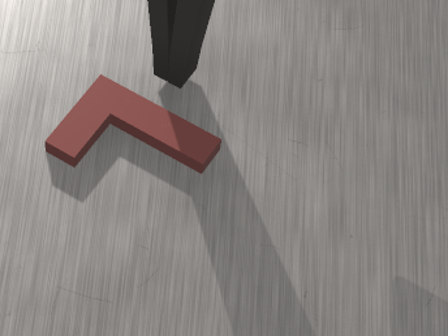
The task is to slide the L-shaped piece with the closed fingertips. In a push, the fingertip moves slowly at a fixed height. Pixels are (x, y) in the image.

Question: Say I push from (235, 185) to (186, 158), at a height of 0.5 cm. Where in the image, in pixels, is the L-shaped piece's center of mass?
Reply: (128, 126)

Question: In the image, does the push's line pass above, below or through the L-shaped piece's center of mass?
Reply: Through it

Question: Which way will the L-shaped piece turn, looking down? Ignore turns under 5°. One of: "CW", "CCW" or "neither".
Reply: neither
